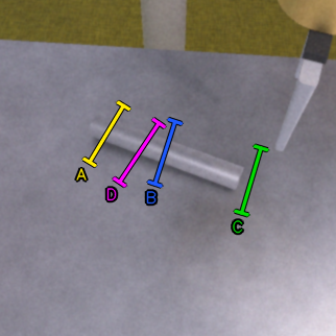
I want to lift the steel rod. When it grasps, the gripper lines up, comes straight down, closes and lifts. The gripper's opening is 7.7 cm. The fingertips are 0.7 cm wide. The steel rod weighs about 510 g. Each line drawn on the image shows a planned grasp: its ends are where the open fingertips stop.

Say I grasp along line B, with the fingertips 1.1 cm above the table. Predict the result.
It's held firmly, and lifts cleanly.
